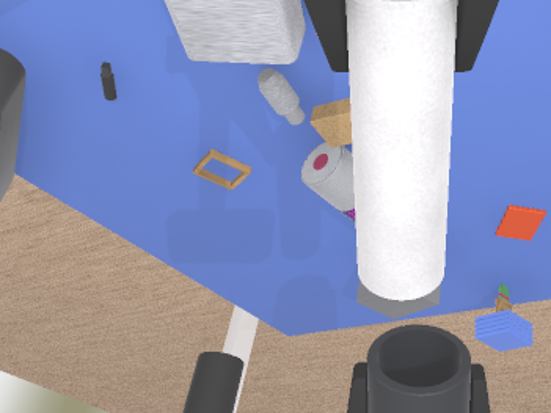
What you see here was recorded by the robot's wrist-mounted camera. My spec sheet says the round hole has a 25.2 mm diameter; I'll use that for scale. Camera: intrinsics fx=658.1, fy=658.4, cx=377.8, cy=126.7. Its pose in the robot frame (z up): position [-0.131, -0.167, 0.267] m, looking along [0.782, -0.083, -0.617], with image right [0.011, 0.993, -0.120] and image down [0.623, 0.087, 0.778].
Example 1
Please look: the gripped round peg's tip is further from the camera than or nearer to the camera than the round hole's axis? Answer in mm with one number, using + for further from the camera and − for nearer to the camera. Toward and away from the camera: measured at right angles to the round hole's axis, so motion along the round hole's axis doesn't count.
0.4
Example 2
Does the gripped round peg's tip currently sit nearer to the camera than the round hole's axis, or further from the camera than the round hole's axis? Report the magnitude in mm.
0.4 mm further
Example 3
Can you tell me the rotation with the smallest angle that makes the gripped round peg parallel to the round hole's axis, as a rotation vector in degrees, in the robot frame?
[0, -10, 1]
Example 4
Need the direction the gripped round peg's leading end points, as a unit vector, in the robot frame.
[0.94, 0.05, 0.34]
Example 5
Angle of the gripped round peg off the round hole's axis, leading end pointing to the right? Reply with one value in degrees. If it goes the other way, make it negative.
0
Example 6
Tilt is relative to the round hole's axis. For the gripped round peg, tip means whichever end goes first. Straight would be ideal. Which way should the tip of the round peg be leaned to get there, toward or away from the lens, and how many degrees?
Toward the lens, 10°
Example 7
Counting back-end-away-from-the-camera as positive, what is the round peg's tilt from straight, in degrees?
-10 degrees
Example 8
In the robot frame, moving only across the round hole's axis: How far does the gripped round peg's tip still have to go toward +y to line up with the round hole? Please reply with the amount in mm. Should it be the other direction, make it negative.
5.3
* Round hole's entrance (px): (418, 356)
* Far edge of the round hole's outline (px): (418, 329)
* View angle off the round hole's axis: 50 deg
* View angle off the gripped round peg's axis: 46 deg
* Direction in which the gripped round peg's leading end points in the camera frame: [0.02, 0.85, 0.52]
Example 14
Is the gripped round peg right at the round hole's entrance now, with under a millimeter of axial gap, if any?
No
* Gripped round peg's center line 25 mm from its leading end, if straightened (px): (400, 191)
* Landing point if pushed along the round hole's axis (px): (401, 355)
